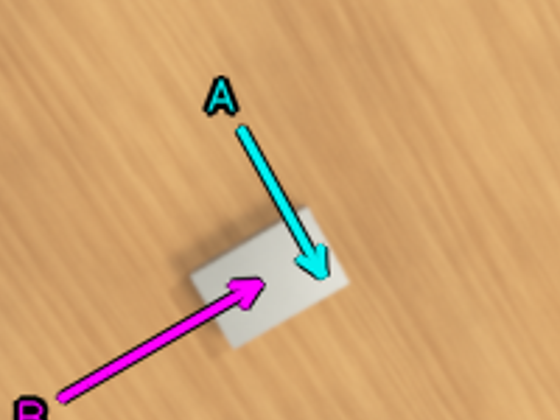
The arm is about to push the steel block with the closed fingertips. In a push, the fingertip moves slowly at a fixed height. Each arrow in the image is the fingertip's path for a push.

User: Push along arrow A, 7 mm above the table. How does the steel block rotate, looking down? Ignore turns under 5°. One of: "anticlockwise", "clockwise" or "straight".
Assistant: clockwise

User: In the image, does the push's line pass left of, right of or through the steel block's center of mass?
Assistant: Right of it

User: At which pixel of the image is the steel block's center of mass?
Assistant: (268, 275)

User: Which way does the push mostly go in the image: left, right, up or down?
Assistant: down
